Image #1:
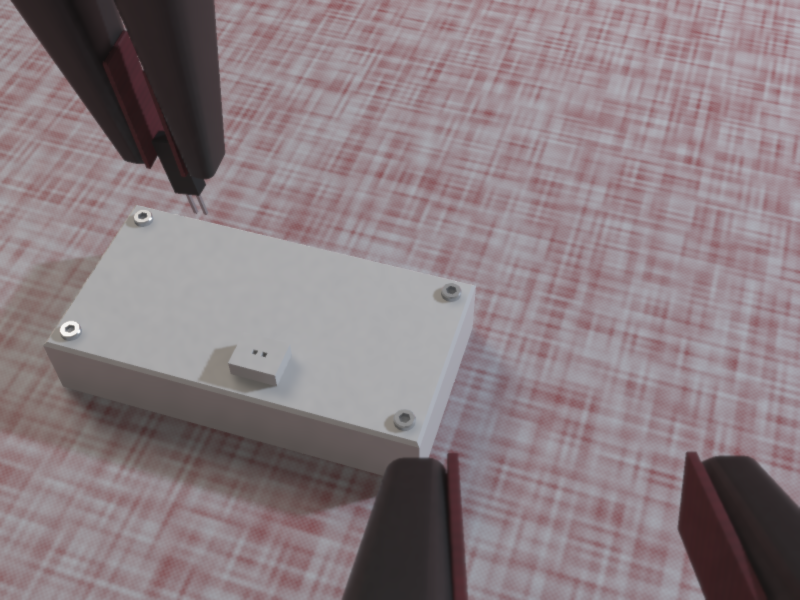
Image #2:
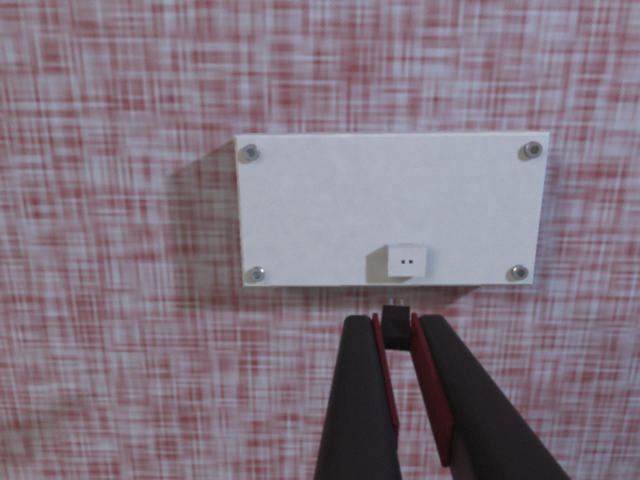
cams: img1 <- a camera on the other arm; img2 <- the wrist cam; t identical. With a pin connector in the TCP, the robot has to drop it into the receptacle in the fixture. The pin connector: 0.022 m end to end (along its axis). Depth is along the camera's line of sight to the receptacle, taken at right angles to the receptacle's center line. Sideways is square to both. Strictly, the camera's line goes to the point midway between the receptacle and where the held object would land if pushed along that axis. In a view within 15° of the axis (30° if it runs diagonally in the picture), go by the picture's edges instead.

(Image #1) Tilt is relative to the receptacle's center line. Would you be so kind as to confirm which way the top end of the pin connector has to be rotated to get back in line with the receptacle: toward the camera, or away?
Toward
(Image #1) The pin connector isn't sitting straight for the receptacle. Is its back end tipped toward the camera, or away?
Away
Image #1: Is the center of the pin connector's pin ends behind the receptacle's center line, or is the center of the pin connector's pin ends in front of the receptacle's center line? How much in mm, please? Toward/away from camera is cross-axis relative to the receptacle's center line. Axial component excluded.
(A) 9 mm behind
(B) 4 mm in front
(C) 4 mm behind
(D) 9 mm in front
A
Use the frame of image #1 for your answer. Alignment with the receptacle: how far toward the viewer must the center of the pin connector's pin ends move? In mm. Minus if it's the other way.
9
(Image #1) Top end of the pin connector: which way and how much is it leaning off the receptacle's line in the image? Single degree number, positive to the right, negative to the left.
-8°
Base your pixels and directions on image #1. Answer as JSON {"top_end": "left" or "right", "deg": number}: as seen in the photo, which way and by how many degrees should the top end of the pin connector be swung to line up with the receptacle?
{"top_end": "right", "deg": 8}
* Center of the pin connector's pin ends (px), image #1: (201,213)
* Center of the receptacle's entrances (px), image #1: (259,353)
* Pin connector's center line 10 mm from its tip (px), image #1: (186,179)
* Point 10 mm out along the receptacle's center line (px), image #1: (254,329)
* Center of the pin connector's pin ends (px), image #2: (396,300)
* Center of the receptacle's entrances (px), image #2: (407,262)
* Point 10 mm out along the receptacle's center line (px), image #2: (412,271)
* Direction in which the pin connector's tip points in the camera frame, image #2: [0.18, -0.26, 0.95]
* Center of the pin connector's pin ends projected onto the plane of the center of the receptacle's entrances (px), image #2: (377,250)
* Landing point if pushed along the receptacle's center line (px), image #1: (228,330)
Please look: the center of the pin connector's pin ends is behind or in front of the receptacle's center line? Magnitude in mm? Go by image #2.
In front, 8 mm
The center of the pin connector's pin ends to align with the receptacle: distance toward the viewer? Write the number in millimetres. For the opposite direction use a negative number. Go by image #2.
-8
